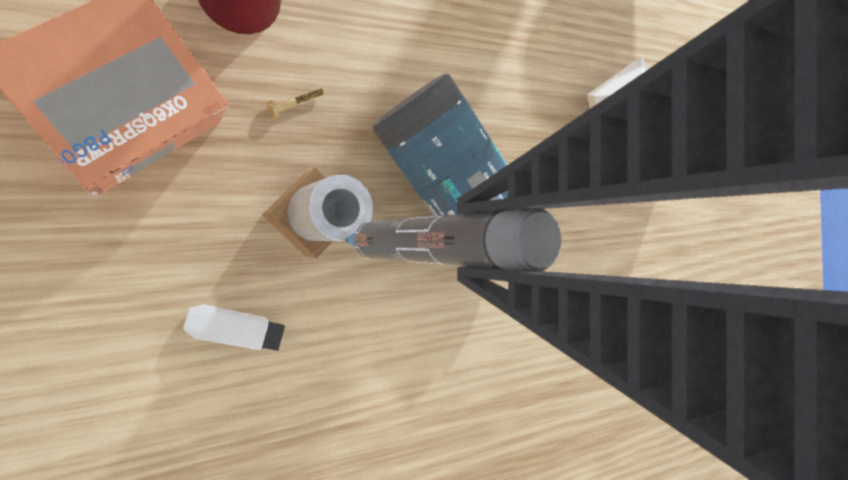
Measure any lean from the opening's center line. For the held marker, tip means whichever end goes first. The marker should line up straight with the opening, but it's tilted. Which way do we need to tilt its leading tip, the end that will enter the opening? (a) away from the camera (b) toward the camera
a
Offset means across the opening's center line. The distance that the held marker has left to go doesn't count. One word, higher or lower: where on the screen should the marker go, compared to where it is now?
higher
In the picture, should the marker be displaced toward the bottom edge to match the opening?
No
